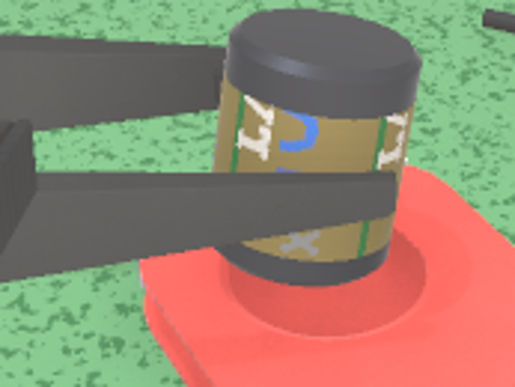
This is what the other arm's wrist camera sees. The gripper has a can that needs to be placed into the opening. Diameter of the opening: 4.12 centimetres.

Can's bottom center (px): (295,245)
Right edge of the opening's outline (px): (426,266)
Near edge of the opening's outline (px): (328,333)
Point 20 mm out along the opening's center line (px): (328,188)
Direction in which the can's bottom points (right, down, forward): [-0.15, 0.91, 0.38]
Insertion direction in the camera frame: [-0.01, 0.83, 0.56]
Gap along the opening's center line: 5.4 mm
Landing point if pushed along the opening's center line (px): (296,266)
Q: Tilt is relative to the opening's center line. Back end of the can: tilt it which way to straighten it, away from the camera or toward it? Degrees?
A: Toward the camera, 11°
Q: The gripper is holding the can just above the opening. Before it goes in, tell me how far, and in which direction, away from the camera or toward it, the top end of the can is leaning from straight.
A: 11 degrees, away from the camera
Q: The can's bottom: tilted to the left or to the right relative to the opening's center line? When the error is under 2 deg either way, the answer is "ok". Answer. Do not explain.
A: Left
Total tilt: 13 deg
